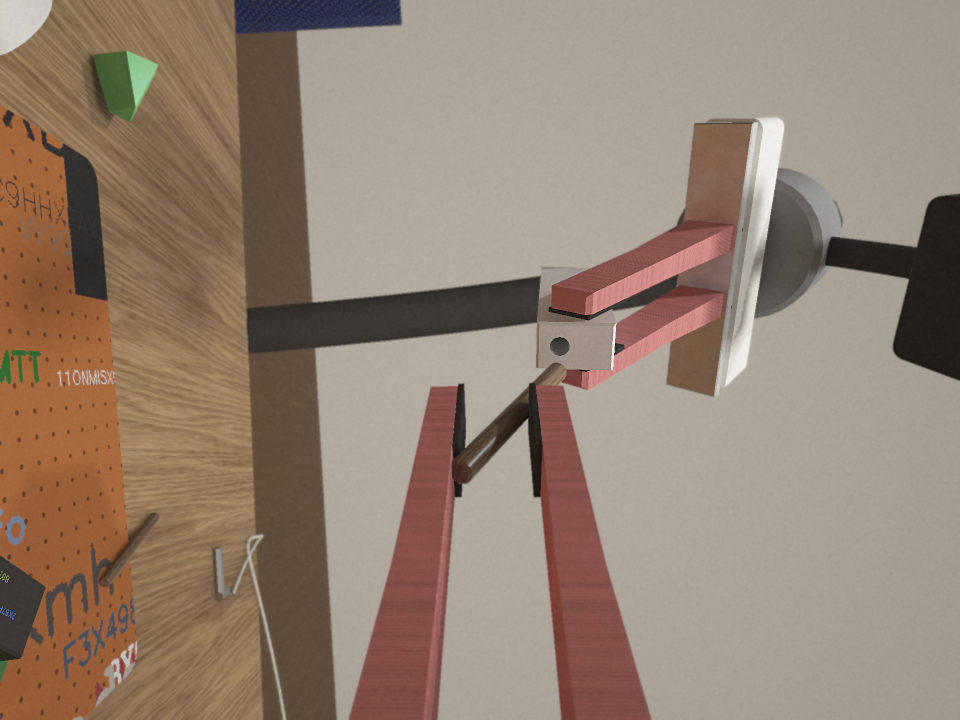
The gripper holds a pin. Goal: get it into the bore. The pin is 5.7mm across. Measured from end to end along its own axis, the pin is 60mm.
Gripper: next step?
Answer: Tilt the pin's rear end 20° right, pivoting on its leading end. Shift the pin 0.6 mm right and 4.0 mm toward the camera. Then push it straight in.
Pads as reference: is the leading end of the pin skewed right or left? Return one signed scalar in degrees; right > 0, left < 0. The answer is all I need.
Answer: 25
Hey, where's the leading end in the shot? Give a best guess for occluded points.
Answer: (557, 371)
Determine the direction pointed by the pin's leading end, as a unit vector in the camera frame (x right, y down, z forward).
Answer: [0.45, -0.34, 0.83]
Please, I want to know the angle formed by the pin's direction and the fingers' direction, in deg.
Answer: 26°
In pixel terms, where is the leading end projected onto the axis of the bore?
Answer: (559, 358)
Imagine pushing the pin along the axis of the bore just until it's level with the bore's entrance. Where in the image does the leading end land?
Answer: (557, 359)
